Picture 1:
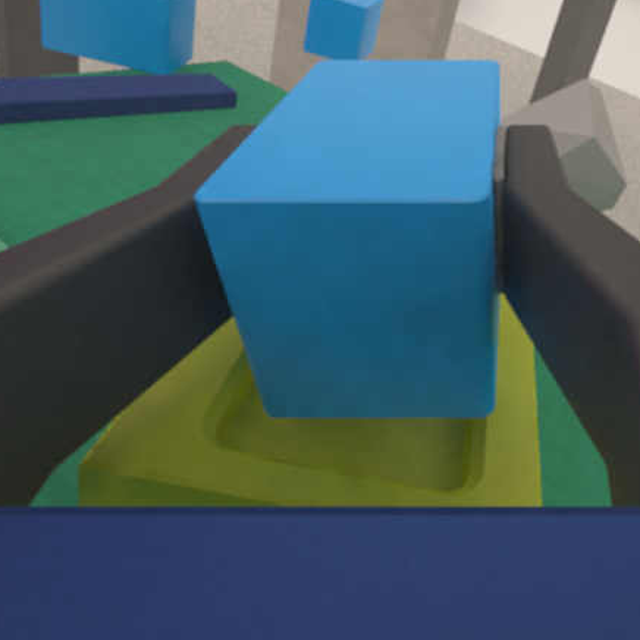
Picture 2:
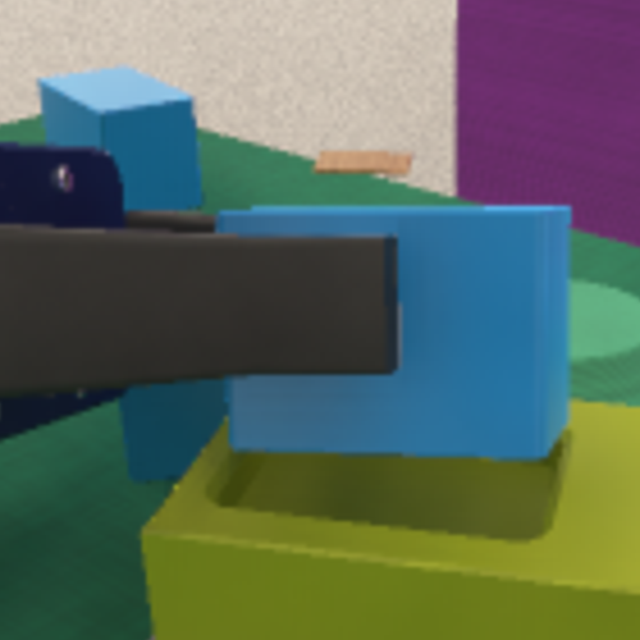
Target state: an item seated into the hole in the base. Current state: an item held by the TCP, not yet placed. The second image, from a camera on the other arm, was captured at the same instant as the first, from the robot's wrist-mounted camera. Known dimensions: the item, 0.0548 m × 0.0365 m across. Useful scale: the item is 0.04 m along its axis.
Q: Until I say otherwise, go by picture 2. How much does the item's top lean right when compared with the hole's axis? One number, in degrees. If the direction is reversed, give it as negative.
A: -1

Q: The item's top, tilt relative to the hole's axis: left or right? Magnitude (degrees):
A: left, 1°

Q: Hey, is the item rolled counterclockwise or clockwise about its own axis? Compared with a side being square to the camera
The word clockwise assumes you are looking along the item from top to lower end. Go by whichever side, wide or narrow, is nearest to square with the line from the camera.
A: clockwise

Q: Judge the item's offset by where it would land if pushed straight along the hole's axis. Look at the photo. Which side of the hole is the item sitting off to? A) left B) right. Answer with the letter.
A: B

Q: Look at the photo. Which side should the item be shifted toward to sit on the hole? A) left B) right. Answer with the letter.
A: A

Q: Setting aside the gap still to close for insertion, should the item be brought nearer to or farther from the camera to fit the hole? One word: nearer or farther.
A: farther

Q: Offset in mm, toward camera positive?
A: 3.5 mm

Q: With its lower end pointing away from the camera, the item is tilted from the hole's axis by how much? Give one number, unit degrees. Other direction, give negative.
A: -18

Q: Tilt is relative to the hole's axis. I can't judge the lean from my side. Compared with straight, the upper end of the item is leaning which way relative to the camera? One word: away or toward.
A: away
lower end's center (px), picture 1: [406, 302]
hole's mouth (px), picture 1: [381, 336]
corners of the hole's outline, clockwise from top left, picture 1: [321, 236], [485, 277], [471, 488], [206, 435]
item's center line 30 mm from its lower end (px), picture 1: [389, 166]
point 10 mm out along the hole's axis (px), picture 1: [391, 296]
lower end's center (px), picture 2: [407, 435]
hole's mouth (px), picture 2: [396, 461]
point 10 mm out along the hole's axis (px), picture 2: [396, 413]
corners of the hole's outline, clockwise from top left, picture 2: [278, 397], [566, 428], [537, 537], [207, 499]
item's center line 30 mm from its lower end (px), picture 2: [403, 266]
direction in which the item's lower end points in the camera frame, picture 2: [0.01, 0.97, 0.24]
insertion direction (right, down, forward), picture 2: [-0.02, 0.85, 0.53]
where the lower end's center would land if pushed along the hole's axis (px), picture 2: [407, 471]
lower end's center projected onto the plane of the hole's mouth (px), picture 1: [398, 331]

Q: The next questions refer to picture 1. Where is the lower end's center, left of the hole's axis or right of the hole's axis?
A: right

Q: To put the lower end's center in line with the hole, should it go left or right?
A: left
